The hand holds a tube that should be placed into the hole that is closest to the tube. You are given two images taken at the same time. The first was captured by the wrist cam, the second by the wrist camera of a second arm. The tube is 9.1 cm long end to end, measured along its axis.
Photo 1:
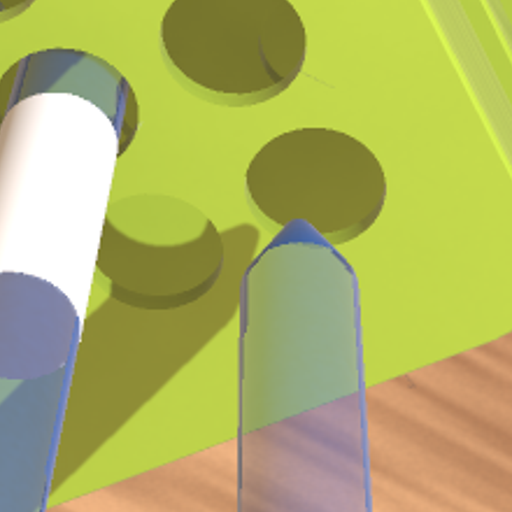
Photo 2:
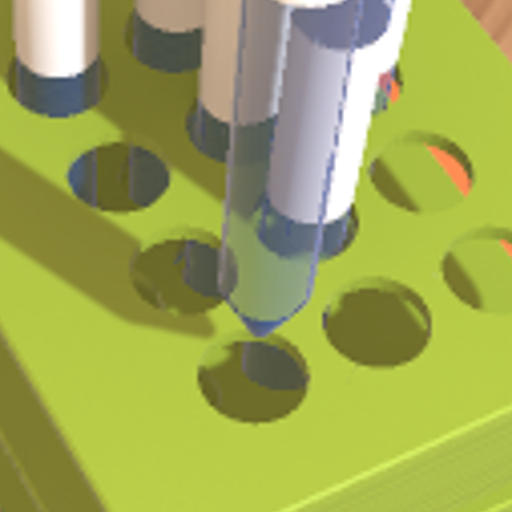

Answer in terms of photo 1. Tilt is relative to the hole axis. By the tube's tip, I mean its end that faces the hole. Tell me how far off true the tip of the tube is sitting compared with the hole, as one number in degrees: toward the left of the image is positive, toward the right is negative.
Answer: 3°
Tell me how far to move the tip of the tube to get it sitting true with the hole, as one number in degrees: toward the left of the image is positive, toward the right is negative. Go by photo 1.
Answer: -3°
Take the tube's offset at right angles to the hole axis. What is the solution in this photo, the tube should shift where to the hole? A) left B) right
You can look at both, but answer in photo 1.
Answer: B
